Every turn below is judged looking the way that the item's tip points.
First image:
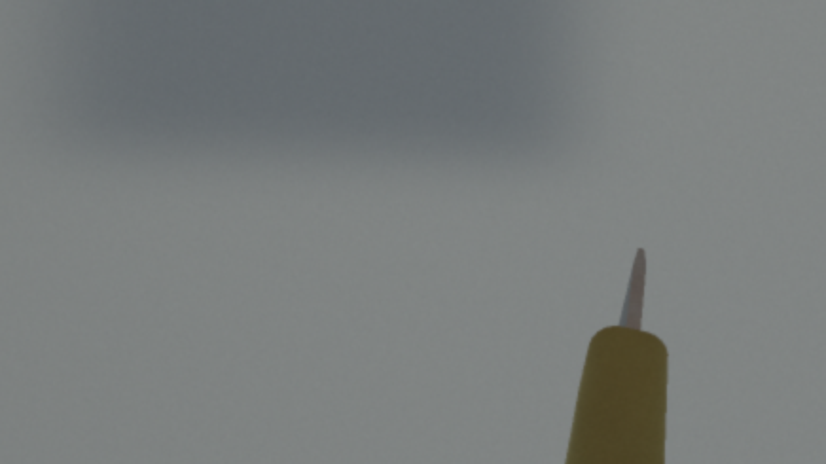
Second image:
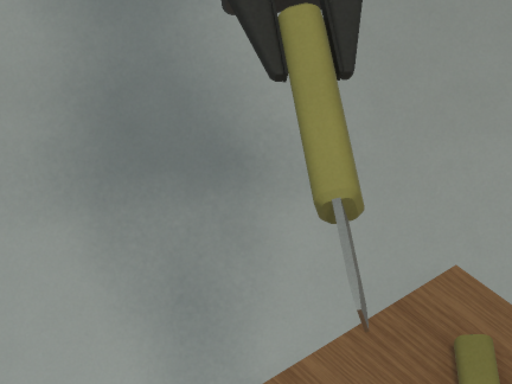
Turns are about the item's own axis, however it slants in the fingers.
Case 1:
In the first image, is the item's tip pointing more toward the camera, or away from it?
Away
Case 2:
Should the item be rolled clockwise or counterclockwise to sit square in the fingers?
Counterclockwise
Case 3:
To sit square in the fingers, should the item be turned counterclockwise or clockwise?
Counterclockwise
